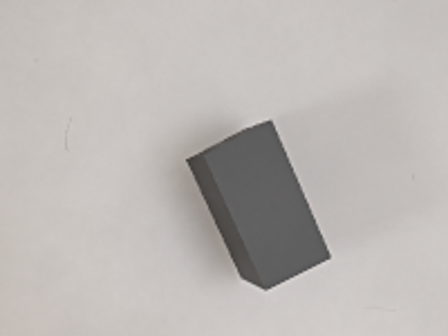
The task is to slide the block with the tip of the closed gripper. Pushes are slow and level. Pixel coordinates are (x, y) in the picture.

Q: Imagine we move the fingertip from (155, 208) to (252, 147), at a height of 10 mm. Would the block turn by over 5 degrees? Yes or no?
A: Yes
